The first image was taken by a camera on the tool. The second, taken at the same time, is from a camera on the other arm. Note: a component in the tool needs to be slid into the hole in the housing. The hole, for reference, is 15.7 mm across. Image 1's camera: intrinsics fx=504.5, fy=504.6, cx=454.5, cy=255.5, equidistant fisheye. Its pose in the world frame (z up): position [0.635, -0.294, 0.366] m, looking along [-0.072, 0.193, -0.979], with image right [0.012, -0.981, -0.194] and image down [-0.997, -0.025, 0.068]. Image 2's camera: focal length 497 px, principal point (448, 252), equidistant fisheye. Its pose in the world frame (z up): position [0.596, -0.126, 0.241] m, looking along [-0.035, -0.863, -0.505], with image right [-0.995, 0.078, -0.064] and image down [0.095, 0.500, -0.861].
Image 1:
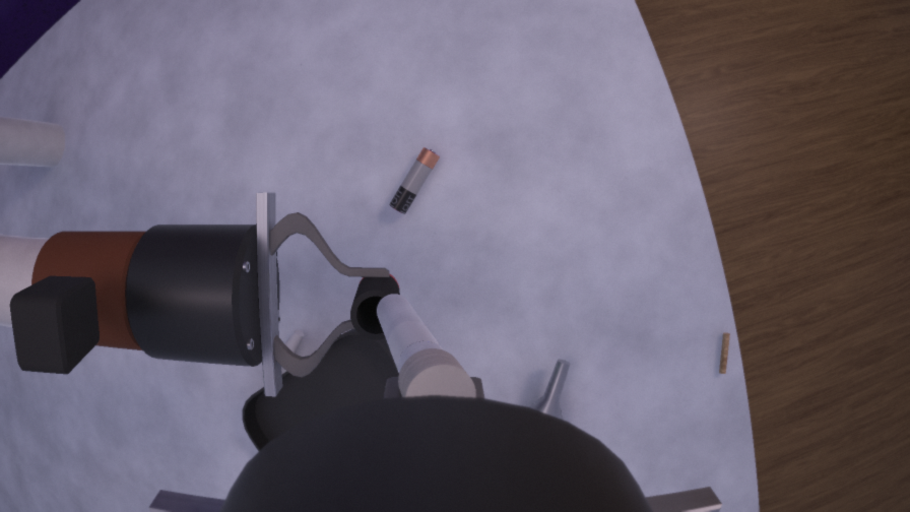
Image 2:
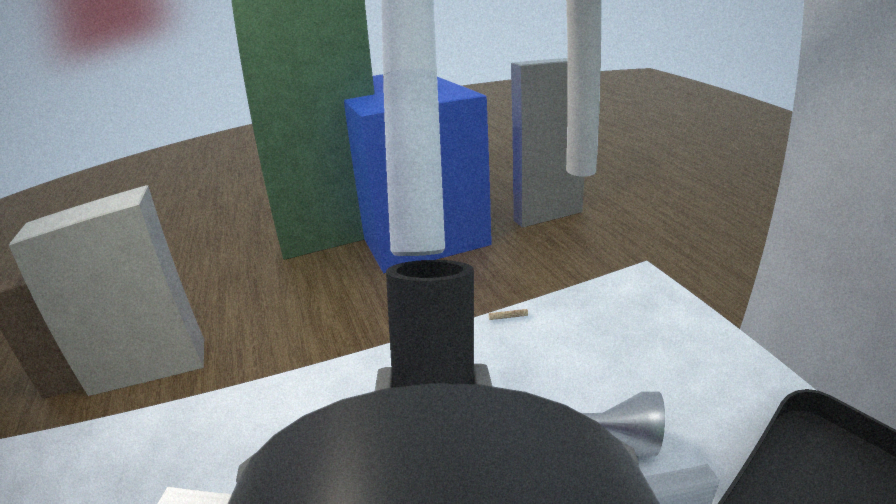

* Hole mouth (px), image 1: (375, 315)
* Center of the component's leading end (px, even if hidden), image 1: (393, 310)
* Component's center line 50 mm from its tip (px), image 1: (413, 347)
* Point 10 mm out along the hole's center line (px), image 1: (375, 321)
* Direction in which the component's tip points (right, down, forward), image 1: [-0.23, -0.12, 0.97]
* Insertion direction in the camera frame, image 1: [-0.12, -0.14, 0.98]
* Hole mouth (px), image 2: (429, 269)
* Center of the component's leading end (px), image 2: (418, 253)
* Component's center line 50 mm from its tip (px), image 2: (409, 56)
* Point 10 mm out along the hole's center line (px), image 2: (428, 227)
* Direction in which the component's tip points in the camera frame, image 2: [0.05, 0.99, 0.09]
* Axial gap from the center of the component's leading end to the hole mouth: 2 mm
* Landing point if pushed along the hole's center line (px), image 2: (418, 262)
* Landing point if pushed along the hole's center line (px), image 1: (393, 308)
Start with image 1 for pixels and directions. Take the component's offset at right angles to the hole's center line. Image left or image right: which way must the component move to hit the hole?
Image left
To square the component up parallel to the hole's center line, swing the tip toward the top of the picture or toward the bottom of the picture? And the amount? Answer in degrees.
Up, 1 deg
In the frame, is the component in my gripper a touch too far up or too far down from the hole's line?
up
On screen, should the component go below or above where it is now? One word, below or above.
below
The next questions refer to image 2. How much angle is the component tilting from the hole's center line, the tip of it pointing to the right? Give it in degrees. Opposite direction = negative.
1
